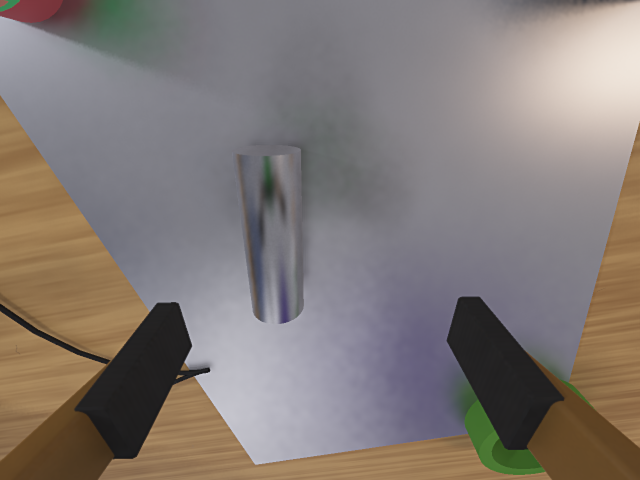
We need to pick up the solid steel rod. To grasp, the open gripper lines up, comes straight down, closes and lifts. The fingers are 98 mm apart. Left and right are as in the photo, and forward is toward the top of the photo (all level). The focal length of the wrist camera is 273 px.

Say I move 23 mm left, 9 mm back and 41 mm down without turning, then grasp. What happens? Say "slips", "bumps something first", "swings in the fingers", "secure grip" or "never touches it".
slips

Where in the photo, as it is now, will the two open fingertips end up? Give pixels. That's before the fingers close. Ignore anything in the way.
(178, 281) and (368, 277)

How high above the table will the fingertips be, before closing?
23 mm
